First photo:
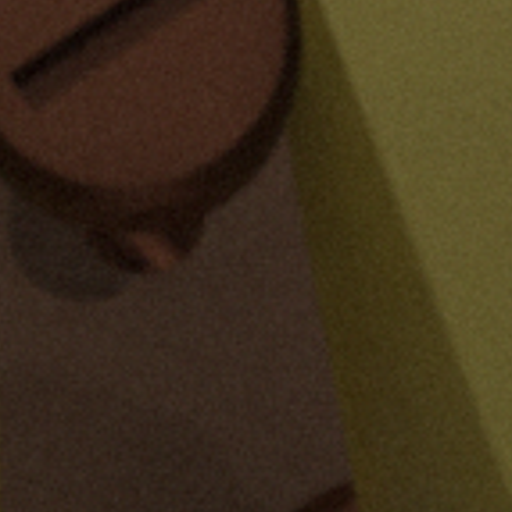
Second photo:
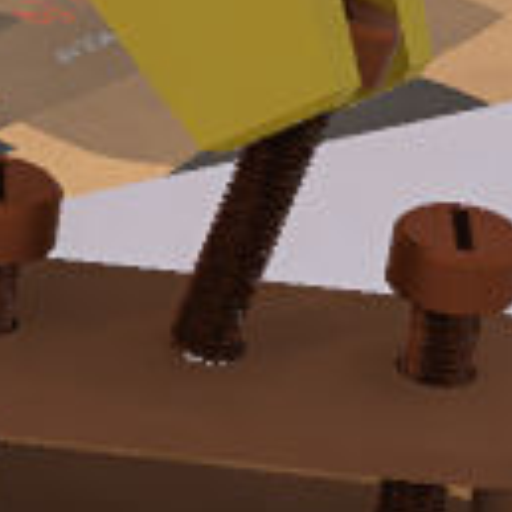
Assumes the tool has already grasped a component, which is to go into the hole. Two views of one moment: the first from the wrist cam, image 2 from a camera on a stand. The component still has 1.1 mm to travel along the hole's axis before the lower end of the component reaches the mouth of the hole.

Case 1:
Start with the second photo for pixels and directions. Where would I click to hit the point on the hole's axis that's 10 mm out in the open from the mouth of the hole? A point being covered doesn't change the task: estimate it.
(218,267)
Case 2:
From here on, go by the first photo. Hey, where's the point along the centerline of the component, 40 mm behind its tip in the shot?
(125,46)
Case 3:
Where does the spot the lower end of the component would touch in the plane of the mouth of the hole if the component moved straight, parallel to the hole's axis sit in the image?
(138,212)
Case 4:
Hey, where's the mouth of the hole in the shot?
(81,224)
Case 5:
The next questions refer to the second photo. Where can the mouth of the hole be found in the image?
(206,343)
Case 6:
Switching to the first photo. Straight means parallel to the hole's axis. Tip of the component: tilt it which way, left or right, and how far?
14° to the left
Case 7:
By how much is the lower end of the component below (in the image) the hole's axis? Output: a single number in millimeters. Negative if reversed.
-0.7
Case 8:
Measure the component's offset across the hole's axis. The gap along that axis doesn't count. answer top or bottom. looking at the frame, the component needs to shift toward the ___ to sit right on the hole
bottom
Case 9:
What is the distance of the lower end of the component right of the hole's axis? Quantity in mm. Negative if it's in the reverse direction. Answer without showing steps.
+3.6
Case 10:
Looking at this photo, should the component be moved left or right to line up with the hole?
It should be moved left.
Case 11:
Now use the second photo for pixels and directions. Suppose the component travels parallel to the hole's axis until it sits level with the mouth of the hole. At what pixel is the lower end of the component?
(194,355)
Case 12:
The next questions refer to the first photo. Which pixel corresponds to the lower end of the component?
(142,211)
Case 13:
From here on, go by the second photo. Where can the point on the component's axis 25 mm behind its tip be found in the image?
(277,153)
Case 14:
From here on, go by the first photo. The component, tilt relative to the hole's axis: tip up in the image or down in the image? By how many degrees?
down, 7 degrees
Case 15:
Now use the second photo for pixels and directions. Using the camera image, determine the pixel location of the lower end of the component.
(196,347)
